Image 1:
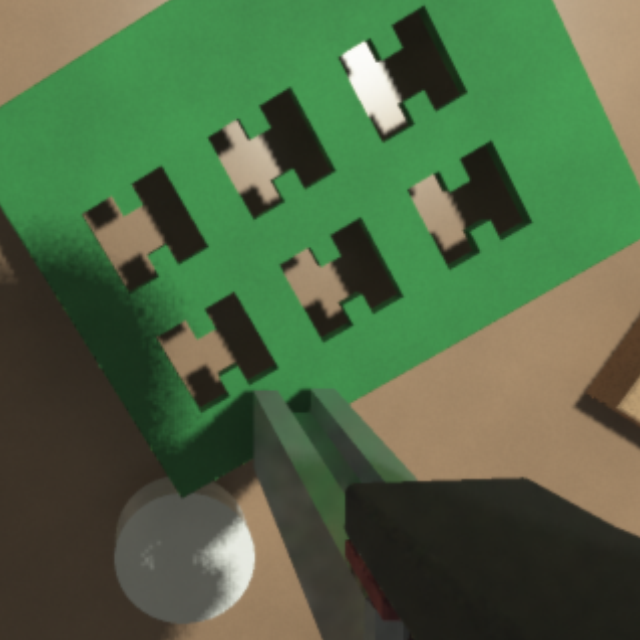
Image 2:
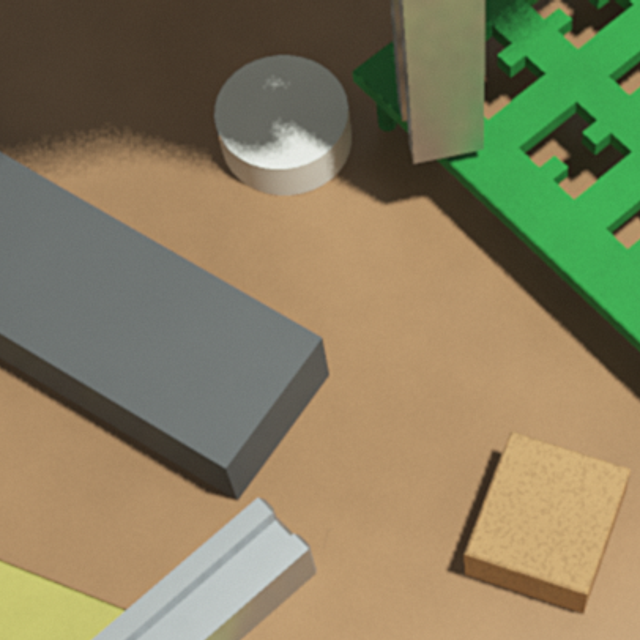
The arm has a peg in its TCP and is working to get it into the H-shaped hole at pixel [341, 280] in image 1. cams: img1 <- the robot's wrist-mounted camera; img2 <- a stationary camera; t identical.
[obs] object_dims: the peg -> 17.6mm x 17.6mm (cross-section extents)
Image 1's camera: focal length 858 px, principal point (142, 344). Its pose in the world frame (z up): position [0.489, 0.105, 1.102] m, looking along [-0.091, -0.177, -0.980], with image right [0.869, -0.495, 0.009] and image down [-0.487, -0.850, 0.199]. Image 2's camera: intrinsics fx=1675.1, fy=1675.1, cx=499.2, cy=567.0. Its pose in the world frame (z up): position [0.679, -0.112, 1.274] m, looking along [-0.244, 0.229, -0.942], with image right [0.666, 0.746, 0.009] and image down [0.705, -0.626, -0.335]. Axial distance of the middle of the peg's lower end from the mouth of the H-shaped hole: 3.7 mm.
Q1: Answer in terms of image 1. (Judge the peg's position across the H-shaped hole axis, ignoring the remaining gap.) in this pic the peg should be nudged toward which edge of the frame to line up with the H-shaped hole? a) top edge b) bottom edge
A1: a
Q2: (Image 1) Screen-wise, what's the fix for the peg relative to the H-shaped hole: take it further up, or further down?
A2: Take it further up on the screen.
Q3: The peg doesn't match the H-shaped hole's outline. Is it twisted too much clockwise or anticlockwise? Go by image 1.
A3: clockwise
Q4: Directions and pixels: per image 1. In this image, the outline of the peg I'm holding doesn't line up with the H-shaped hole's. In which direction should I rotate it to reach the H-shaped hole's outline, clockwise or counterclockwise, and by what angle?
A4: Counterclockwise, 29°.
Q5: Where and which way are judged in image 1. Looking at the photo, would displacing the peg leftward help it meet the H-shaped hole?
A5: No
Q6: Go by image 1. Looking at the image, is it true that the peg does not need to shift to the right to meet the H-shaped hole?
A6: No
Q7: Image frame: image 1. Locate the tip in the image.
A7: (292, 427)
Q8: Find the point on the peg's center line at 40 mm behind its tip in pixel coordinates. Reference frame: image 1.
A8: (334, 494)
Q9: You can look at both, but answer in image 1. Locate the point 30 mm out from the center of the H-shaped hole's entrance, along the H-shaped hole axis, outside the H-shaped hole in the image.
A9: (380, 301)
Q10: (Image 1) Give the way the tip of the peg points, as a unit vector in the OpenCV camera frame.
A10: [-0.01, -0.20, 0.98]
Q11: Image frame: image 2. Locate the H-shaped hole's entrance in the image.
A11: (575, 149)
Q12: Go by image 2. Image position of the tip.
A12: (441, 128)
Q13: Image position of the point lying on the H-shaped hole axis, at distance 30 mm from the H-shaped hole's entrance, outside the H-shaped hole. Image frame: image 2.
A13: (582, 75)
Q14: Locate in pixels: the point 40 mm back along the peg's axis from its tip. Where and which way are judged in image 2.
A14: (437, 25)
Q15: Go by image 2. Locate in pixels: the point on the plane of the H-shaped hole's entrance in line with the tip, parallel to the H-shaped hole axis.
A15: (441, 137)
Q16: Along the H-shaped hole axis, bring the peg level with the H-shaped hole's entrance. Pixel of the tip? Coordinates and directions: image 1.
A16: (289, 422)
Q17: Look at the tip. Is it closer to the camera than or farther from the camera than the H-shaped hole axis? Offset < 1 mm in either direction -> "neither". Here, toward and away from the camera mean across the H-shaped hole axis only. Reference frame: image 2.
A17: Farther
